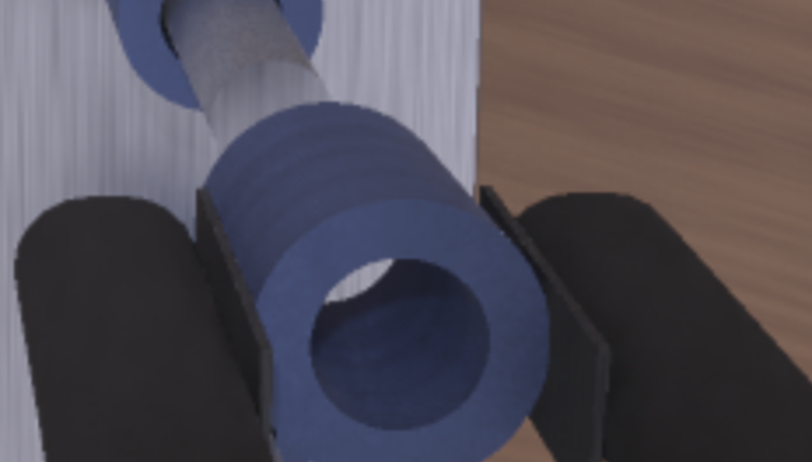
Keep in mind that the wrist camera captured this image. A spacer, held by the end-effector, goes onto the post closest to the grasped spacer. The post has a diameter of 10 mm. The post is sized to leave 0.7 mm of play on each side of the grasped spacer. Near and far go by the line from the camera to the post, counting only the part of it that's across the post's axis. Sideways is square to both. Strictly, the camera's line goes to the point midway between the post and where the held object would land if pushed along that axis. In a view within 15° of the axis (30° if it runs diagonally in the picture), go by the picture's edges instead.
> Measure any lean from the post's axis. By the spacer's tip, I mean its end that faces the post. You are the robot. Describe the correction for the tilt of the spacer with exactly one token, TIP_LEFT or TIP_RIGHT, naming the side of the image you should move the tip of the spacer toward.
TIP_RIGHT
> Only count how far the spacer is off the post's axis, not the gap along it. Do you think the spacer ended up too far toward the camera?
No
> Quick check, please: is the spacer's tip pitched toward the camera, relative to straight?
No
